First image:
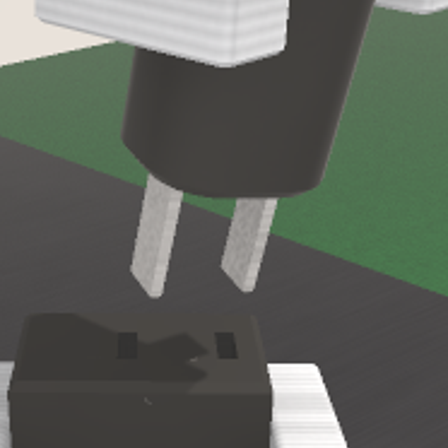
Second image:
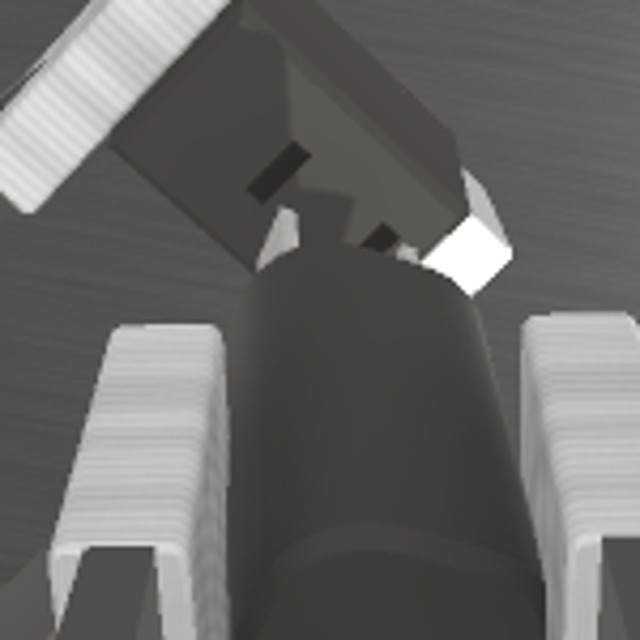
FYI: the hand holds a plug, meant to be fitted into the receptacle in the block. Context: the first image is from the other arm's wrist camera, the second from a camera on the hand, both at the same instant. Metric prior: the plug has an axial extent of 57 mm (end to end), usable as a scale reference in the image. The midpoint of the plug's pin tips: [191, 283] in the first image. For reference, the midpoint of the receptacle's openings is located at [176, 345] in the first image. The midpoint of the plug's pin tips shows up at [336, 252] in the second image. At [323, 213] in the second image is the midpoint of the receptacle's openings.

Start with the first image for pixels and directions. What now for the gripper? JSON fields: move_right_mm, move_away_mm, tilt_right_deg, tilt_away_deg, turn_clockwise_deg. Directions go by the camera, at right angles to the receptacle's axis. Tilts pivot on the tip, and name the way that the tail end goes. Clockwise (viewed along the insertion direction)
{"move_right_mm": -1.6, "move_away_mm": -0.3, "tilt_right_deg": -10, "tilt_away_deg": 4, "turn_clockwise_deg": 23}
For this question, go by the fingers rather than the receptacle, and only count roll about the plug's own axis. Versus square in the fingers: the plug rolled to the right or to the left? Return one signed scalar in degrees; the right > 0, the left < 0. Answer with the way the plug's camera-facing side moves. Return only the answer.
-24
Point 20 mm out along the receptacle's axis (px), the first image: [180, 196]
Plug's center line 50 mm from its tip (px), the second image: [385, 592]
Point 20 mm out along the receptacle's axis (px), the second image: [322, 286]
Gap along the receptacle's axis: 0.86 cm
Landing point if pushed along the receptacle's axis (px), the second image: [336, 222]
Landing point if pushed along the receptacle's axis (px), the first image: [189, 344]
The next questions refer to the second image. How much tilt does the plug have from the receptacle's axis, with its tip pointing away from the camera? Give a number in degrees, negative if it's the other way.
-10
